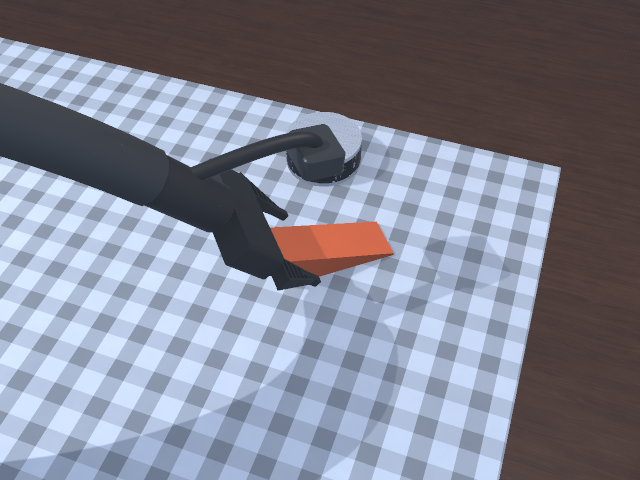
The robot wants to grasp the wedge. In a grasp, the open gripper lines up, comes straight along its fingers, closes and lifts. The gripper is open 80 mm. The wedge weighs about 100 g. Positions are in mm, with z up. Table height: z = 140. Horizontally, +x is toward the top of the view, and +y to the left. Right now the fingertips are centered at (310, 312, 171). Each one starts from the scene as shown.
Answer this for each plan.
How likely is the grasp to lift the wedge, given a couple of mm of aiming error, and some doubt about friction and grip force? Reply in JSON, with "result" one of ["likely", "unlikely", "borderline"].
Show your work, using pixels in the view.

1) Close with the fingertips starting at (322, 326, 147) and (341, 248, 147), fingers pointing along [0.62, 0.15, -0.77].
Open fingertips: (287, 252) and (362, 237)
Their height above the table: 7 mm
Way in: a finger hits the wedge at (285, 258).
Answer: {"result": "unlikely"}

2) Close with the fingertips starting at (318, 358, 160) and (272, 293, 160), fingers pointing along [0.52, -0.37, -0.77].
Open fingertips: (254, 248) and (319, 285)
Their height above the table: 20 mm
Way in: clear.
The fingers overlap it by 16 mm from their tips.
They only catch its edge, so the first finger pushes it aside.
Answer: {"result": "unlikely"}
